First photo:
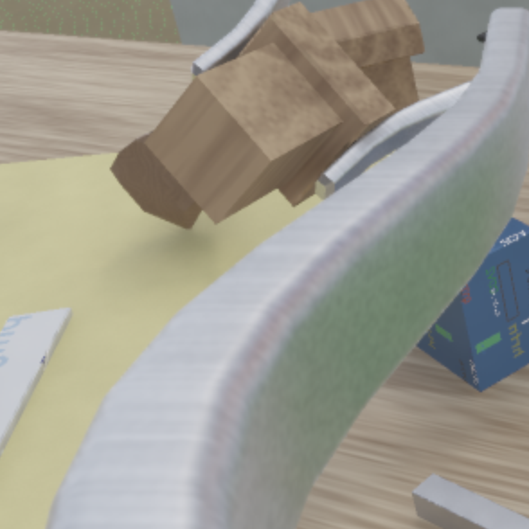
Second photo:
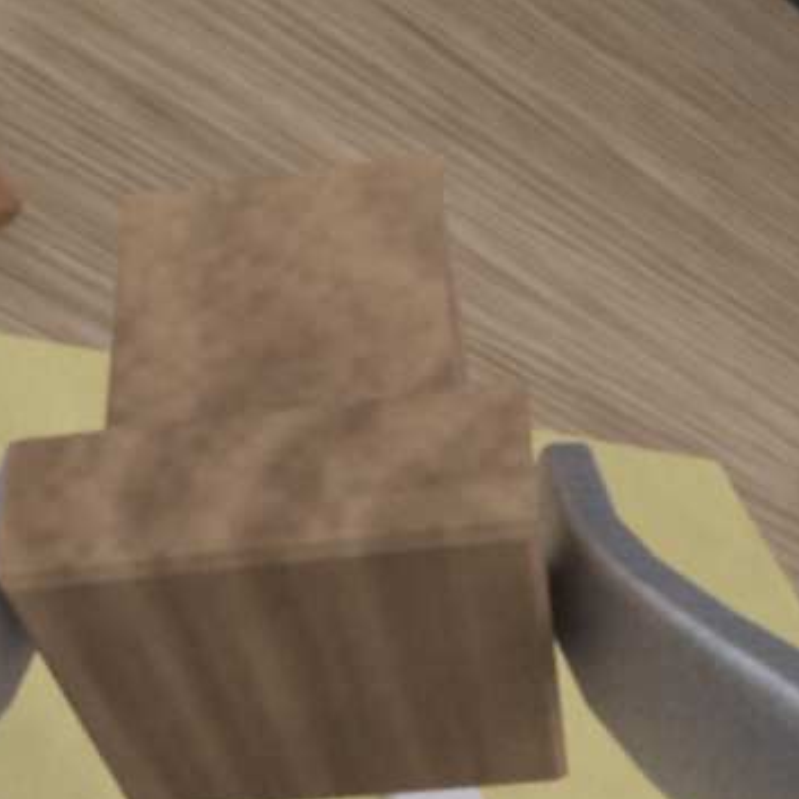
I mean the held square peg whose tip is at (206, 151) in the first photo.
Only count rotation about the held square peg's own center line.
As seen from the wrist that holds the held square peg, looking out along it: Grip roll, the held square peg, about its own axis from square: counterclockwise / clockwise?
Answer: counterclockwise
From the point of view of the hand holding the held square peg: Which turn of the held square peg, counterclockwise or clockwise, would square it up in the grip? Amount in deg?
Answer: clockwise, 10°
